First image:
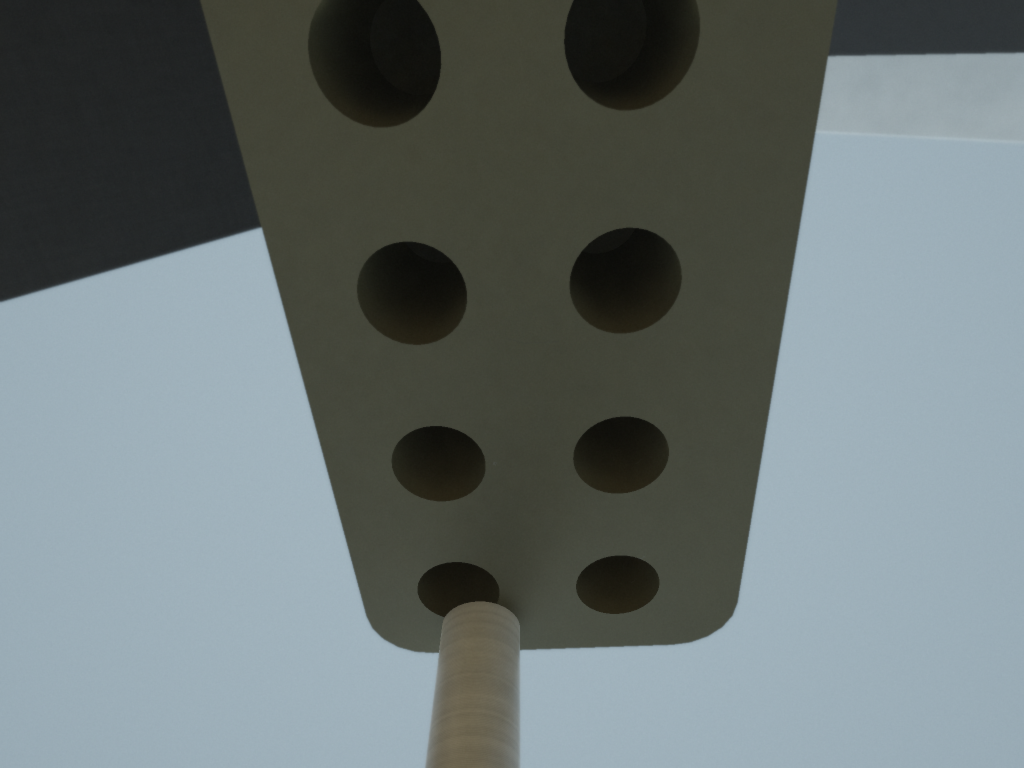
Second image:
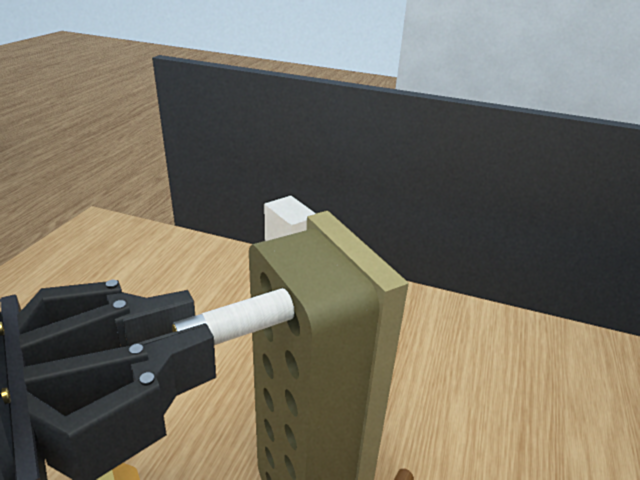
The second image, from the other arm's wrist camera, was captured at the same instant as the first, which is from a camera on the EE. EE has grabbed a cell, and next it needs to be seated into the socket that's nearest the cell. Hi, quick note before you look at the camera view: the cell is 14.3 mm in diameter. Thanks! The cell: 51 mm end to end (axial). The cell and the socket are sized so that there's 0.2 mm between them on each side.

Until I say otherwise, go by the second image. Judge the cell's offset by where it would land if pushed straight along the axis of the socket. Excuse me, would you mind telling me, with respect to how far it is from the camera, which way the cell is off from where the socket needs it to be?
Too near the camera
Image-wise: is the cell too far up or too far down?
Too far up
